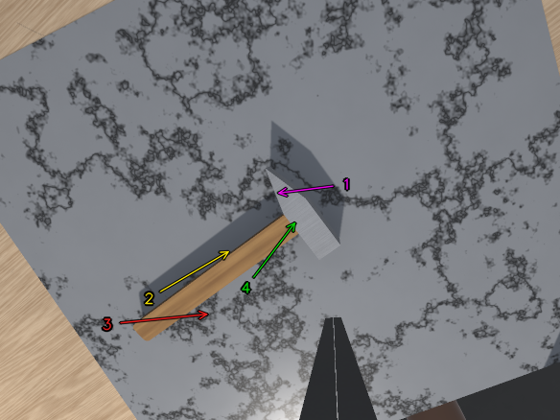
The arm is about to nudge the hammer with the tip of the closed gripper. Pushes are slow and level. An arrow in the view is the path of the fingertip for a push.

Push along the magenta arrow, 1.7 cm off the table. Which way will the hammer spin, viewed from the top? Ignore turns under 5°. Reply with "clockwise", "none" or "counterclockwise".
counterclockwise
